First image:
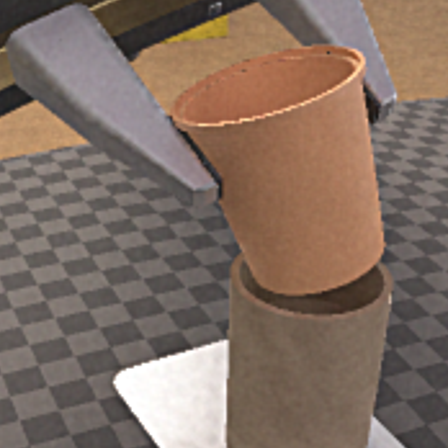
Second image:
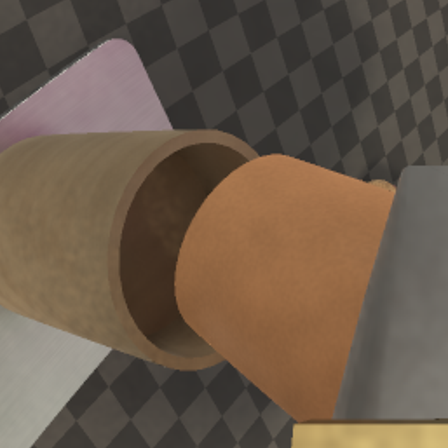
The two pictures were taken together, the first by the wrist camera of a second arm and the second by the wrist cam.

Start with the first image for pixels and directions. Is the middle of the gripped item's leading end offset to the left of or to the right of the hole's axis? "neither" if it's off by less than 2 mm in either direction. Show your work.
Leading end at [318, 255], hole at [311, 275]
Gap along the axis ≈ 7.8 mm
Pushed straight in, it lands at [315, 282]
Its miss has a component of 4.5 px right
Scale that way ≈ 3.84 px/mm
Offset = 4.5 / 3.84 = 1.2 mm
So: neither

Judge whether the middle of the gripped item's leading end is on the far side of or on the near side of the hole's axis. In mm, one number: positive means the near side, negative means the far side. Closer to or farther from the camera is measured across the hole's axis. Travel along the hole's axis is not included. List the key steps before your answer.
The first image: leading end at [318, 255], hole at [311, 275]
The second image: leading end at [250, 248], hole at [206, 251]
Let g be the gap along the axis, d the offset away from the first image's camera, and s the offset to the right in the first image
s ≈ 1.2 mm
In the first image it looks 5.1 mm out along the axis: 0.86 g + 0.5 d = 5.1
In the second image it looks 7.6 mm out along the axis: 0.68 g - 0.72 d - 0.13 s = 7.6
Solving: g = 7.9 mm, d = -3.3 mm
So: 3.3

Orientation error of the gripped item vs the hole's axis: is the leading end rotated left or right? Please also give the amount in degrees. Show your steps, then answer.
Leading end at [318, 255]
30 mm back along its center line: [287, 150]
If it were straight, that would be at [327, 146]
The difference has a component of 39.6 px left
At about 4.24 px/mm, that's 39.6 / 4.24 = 9.3 mm
Its rear end leans asin(9.3 / 30) = 18° that way, so its leading end points right
So: Right, 18°

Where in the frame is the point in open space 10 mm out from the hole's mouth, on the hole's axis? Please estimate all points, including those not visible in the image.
[314, 241]

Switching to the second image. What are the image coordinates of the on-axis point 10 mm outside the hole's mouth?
[246, 257]

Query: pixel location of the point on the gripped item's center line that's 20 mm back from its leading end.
[338, 299]

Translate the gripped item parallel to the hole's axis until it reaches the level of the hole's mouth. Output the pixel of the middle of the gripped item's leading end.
[220, 243]

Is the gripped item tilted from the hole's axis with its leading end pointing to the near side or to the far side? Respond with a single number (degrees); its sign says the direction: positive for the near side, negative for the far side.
6

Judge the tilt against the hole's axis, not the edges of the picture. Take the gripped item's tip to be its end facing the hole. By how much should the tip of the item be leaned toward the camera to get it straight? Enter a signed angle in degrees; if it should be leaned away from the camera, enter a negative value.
-6°
